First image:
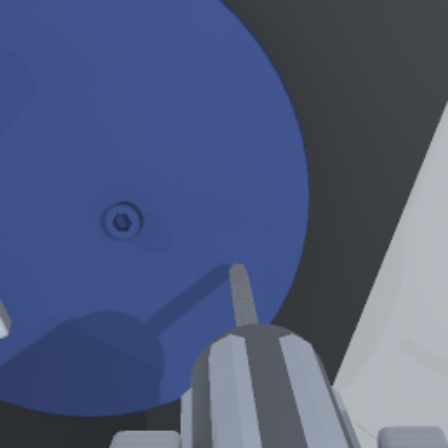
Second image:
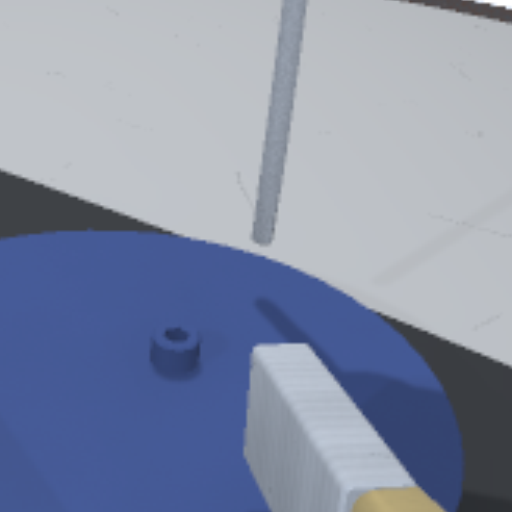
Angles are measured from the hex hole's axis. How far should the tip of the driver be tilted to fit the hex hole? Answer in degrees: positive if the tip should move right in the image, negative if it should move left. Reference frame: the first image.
+6°

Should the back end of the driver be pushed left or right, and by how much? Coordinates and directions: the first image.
Left, 6°

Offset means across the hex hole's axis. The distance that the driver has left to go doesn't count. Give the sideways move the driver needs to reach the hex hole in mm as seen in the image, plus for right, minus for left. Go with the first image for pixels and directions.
-26.9 mm

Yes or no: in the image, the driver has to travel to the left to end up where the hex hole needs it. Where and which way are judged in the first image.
Yes

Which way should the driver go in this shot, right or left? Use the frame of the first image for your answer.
It should go left.

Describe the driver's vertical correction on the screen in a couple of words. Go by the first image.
Move it up

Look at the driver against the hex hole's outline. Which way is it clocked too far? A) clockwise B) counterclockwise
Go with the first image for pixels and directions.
A
